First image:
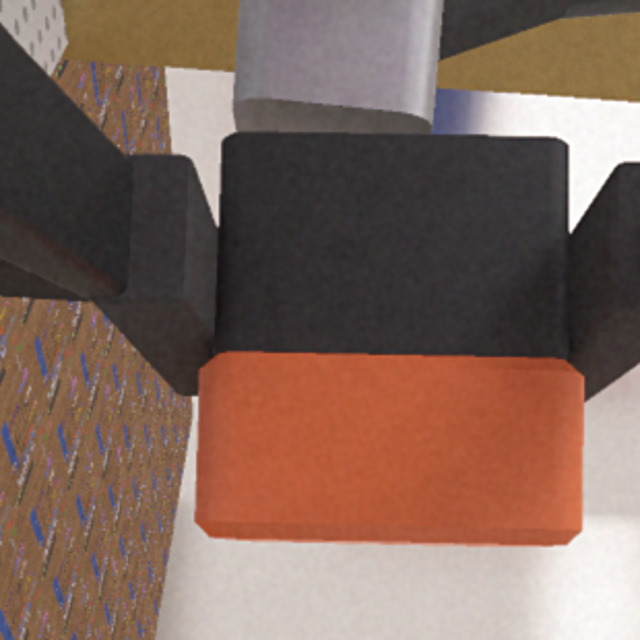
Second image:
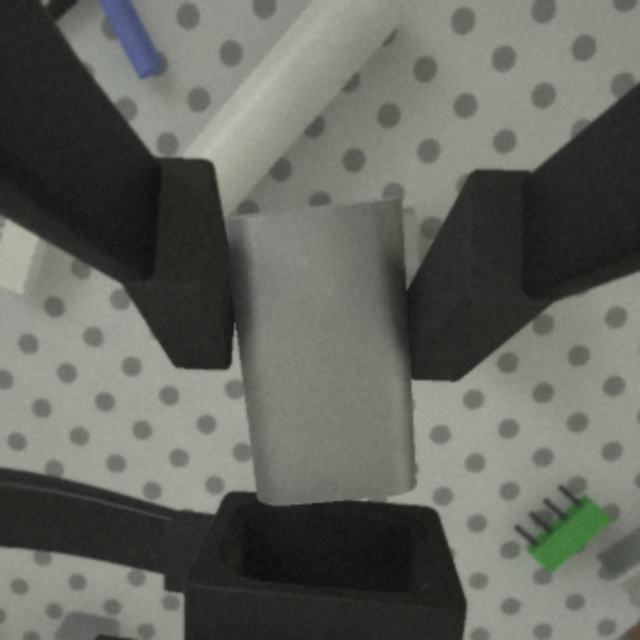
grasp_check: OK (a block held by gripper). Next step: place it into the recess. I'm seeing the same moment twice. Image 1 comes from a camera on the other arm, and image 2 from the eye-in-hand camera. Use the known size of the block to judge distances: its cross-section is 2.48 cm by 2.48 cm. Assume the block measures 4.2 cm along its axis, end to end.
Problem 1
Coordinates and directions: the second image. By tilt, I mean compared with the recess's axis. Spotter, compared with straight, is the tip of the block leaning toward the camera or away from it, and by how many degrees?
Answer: Away from the camera, 3.4°

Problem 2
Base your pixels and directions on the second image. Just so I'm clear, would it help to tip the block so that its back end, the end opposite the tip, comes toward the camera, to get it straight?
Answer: No

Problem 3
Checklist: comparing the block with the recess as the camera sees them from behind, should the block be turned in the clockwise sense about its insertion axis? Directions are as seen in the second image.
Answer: Yes

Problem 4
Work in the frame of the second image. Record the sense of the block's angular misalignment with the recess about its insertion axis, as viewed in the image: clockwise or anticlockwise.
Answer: anticlockwise

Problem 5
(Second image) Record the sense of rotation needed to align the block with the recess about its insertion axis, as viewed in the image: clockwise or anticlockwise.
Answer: clockwise

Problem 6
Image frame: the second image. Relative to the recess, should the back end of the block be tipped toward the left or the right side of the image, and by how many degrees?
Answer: Toward the right side, 8.6 degrees

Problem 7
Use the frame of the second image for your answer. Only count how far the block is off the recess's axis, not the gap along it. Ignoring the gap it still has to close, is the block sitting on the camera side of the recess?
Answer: No

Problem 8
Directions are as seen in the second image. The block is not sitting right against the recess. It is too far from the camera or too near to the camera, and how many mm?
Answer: Too far from the camera, by 8 mm.

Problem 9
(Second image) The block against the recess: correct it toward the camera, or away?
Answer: toward the camera
